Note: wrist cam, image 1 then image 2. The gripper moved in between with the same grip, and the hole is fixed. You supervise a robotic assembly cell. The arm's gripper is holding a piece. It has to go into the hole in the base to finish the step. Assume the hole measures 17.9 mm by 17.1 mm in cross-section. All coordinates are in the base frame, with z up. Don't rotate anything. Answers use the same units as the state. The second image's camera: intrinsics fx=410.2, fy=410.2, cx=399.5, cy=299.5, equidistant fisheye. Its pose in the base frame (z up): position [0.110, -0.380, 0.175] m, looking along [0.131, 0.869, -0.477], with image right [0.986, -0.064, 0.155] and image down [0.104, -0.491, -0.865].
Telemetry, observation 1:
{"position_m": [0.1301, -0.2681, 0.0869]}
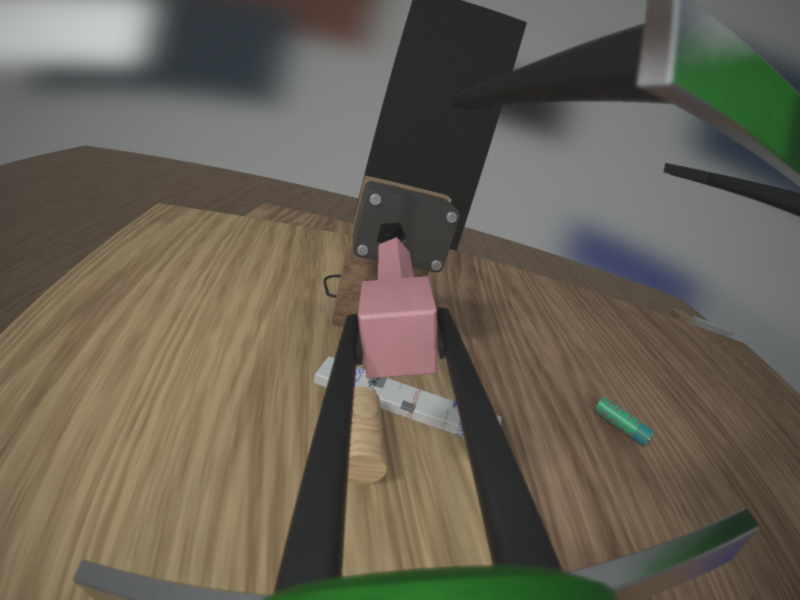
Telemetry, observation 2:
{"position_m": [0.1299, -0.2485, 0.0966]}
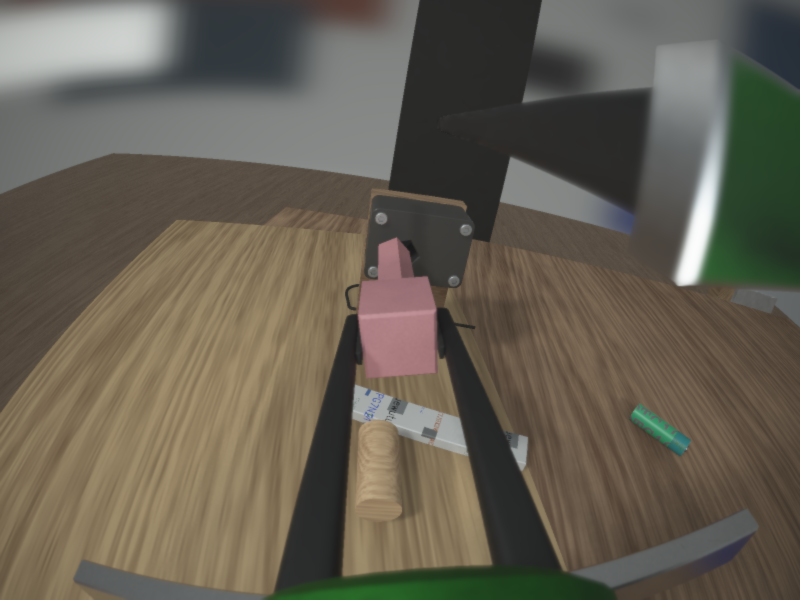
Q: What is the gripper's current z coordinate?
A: 0.0966
